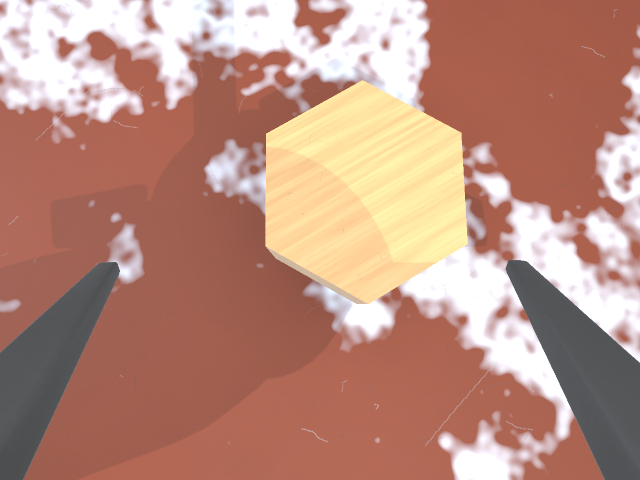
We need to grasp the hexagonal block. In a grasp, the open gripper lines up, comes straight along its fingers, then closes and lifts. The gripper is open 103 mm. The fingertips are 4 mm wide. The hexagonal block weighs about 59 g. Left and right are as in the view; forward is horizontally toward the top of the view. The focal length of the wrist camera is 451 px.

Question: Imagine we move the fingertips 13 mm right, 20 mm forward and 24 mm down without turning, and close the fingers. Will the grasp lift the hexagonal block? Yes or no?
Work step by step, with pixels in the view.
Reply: Open fingertips: [193, 212] and [511, 211]
Their height above the table: 17 mm
Way in: clear.
The fingers overlap it by 27 mm from their tips.
Width at the pads: 56 mm
Once gripped, the pads press on it head-on.
Weight: about 59 g
Center of mass: [359, 201]
The pads can hold that.
Answer: Yes

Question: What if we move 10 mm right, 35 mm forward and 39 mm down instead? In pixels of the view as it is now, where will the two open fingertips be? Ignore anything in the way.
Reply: [199, 177] and [484, 176]

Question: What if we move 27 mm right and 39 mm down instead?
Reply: [242, 276] and [535, 274]

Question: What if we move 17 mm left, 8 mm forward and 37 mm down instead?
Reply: [117, 252] and [413, 251]

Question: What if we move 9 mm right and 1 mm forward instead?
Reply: [153, 263] and [540, 261]
